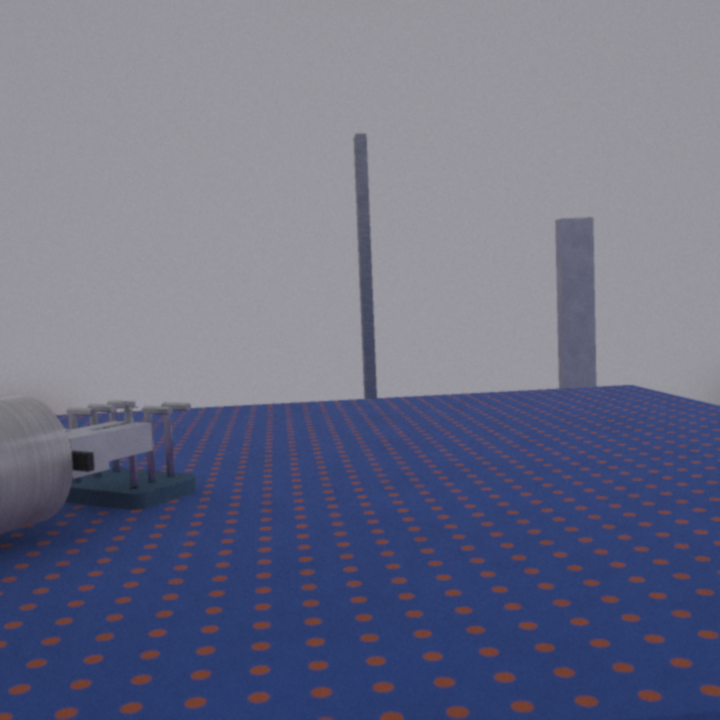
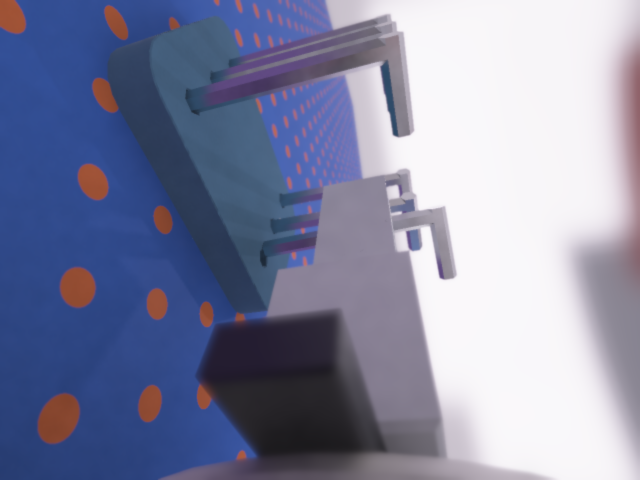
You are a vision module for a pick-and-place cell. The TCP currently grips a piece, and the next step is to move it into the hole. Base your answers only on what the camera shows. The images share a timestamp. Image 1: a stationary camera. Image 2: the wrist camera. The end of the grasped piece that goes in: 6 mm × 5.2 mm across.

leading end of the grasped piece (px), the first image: [135, 486]
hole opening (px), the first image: [132, 488]
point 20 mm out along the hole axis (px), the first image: [130, 460]
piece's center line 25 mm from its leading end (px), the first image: [131, 451]
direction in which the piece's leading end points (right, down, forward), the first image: [0.07, 1.00, 0.06]
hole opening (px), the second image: [263, 258]
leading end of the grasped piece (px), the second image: [265, 249]
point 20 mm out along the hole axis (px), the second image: [317, 250]
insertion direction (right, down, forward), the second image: [-0.96, 0.16, 0.21]
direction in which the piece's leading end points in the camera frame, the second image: [-0.95, 0.19, 0.23]
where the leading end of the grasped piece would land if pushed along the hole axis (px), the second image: [264, 249]
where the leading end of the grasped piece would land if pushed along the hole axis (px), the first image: [135, 486]

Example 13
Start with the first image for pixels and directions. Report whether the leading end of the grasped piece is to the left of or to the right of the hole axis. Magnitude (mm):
1.7 mm right

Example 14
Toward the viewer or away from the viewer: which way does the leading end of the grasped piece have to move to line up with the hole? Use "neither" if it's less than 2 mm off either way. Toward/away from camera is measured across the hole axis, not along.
toward

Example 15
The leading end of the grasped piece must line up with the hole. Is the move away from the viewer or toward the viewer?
toward

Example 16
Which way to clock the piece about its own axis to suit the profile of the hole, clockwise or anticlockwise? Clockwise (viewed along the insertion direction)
anticlockwise

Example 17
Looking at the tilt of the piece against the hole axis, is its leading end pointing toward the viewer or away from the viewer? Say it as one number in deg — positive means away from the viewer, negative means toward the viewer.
-2

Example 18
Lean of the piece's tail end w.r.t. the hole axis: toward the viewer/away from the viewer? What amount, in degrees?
2 degrees away

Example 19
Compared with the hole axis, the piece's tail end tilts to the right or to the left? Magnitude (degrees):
1 degree left

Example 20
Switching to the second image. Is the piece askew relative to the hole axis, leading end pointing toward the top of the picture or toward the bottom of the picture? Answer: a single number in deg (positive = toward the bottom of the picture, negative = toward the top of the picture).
2

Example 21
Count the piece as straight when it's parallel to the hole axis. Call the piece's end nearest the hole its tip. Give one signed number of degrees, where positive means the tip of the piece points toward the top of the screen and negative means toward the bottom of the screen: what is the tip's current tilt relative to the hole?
-2
